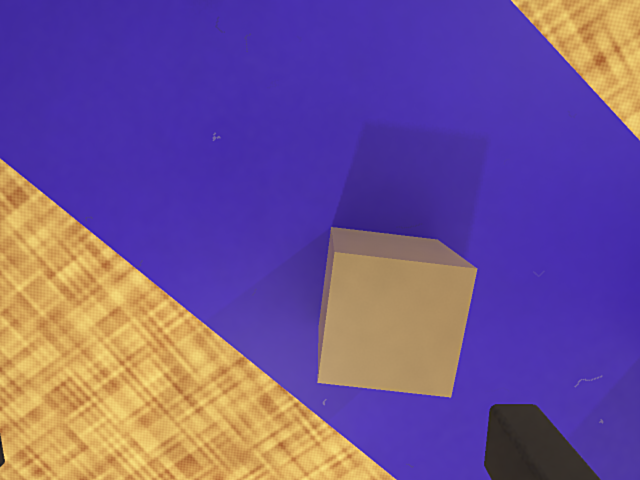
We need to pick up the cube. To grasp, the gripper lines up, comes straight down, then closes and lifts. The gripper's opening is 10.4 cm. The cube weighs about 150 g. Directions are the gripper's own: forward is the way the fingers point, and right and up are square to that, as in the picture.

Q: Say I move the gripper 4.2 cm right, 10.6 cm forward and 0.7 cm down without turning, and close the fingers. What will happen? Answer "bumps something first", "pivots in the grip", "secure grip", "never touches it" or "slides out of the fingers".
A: secure grip

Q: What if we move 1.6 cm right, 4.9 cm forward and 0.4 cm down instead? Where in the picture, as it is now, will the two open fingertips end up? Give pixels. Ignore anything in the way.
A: [161, 346] and [475, 348]

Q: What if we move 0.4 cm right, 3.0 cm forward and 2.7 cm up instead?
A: [85, 273] and [468, 275]

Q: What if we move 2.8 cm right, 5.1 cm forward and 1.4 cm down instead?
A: [200, 373] and [504, 375]

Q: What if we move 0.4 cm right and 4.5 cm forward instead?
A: [121, 340] and [444, 342]

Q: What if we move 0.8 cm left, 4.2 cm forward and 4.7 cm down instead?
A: [92, 474] and [400, 476]

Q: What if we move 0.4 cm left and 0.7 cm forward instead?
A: [5, 413] and [456, 416]
